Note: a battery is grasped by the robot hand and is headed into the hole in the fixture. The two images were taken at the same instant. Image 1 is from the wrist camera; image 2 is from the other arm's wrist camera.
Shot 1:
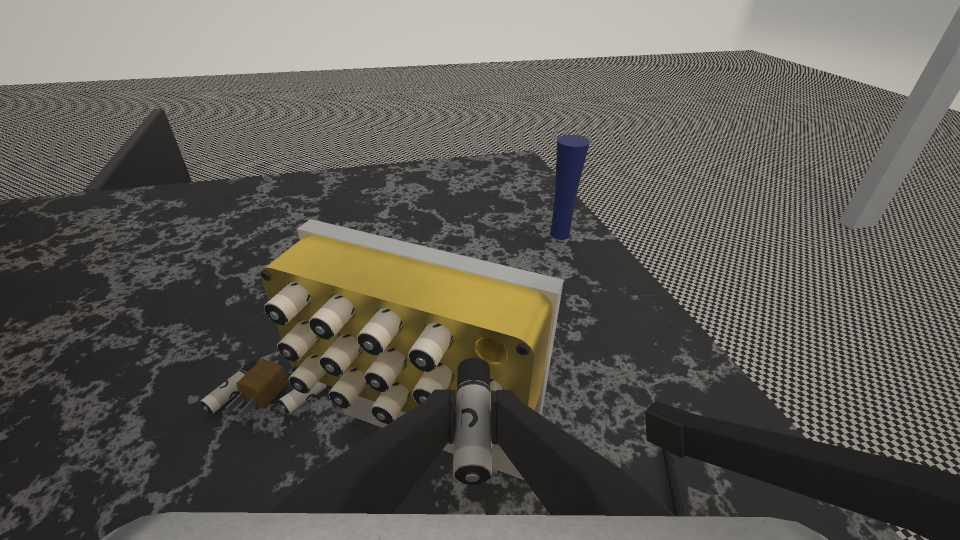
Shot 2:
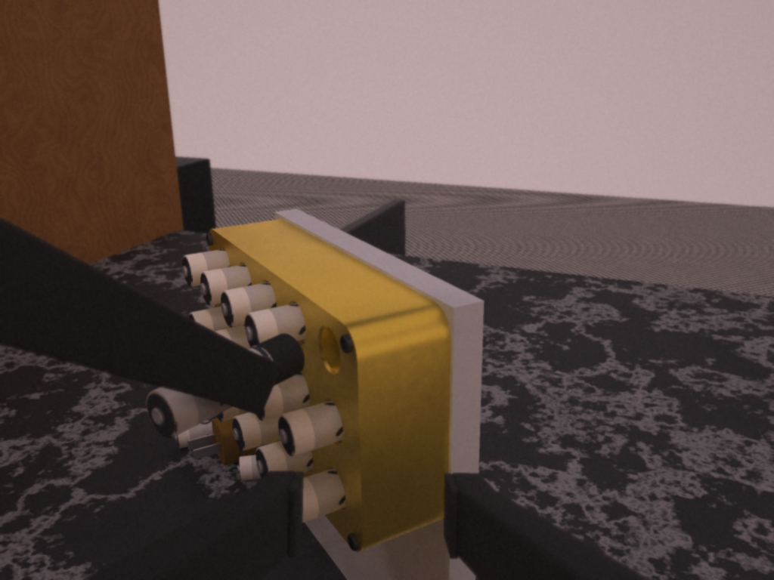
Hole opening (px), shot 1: (491, 351)
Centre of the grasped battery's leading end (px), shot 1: (473, 367)
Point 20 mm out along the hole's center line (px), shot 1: (475, 383)
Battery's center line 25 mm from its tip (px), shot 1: (473, 416)
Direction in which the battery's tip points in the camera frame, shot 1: [0.00, -0.61, 0.79]
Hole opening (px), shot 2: (329, 349)
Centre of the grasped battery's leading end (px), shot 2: (290, 353)
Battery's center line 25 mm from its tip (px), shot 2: (230, 381)
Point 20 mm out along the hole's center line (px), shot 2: (272, 363)
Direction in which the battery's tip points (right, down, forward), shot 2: [0.63, -0.27, 0.73]
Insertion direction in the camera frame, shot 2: [0.87, -0.18, 0.47]
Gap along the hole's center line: 12.4 mm
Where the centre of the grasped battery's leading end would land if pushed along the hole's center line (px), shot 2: (324, 345)
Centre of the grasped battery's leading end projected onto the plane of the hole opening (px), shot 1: (483, 348)
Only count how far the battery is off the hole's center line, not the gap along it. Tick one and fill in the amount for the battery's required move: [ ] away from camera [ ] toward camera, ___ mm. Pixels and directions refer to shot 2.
Toward camera, 3.2 mm
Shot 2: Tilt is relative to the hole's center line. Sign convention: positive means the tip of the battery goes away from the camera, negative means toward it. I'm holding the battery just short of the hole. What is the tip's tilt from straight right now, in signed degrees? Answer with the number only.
19
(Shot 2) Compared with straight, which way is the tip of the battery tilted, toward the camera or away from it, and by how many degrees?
Away from the camera, 19°
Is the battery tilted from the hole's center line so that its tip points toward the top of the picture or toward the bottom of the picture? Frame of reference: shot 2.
Up
